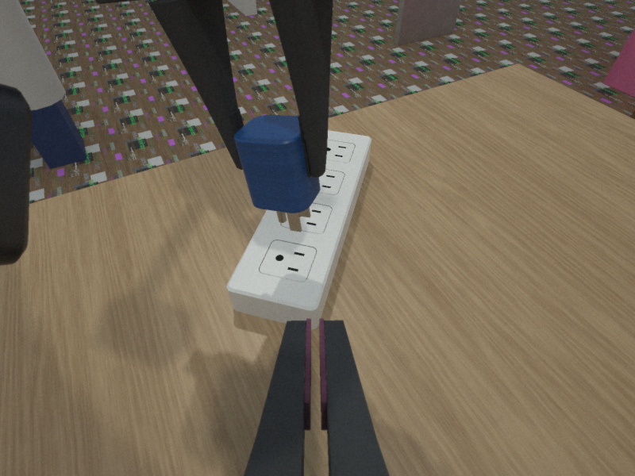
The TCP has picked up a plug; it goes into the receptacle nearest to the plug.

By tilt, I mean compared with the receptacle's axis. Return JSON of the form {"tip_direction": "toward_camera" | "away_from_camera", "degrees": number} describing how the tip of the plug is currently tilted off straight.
{"tip_direction": "toward_camera", "degrees": 8}
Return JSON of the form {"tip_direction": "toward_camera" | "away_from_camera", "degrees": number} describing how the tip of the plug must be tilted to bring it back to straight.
{"tip_direction": "away_from_camera", "degrees": 8}
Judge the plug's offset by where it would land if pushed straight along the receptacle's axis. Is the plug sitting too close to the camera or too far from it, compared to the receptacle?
Too close
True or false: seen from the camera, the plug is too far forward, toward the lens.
True
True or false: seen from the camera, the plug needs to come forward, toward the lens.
False
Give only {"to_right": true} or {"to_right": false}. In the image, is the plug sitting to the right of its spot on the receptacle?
{"to_right": true}
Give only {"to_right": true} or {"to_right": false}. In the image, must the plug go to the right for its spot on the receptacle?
{"to_right": false}
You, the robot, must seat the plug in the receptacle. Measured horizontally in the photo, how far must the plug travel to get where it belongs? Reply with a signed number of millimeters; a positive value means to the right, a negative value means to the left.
-4.4 mm
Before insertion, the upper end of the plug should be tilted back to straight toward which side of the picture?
Right
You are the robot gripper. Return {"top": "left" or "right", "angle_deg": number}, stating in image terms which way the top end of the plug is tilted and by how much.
{"top": "left", "angle_deg": 6}
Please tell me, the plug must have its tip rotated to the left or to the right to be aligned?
To the left.
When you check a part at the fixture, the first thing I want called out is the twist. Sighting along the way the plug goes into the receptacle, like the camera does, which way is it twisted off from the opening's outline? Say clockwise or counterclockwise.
clockwise
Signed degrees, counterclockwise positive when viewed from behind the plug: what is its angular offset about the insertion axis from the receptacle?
-5
